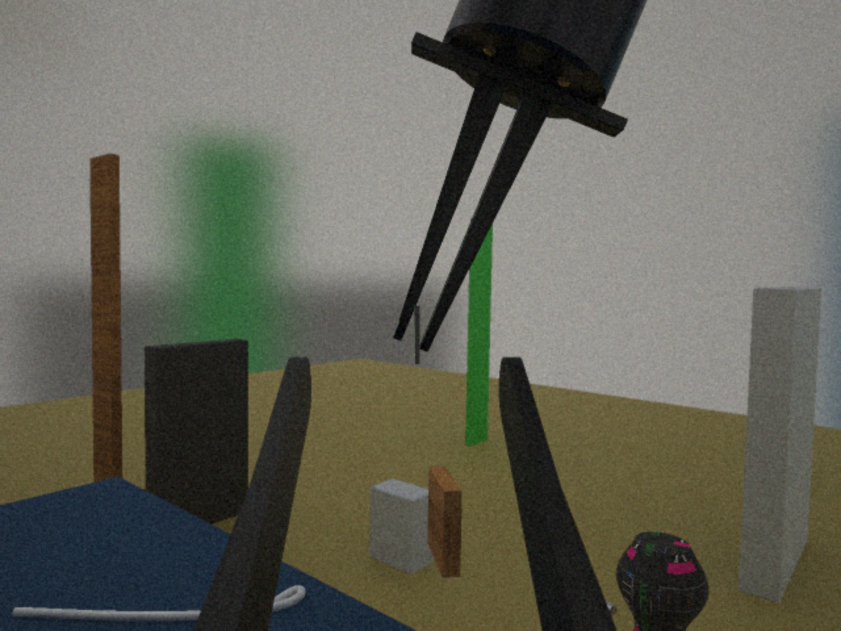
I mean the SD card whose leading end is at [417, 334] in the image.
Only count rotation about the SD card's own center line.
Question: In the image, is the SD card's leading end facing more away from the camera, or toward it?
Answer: Toward
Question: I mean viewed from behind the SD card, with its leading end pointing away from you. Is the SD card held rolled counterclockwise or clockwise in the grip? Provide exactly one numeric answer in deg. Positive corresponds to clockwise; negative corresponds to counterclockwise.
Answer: 23
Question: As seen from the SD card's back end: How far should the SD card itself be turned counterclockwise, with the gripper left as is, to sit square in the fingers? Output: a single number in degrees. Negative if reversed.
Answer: 23
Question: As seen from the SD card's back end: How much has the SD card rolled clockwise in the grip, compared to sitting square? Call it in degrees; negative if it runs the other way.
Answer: 23
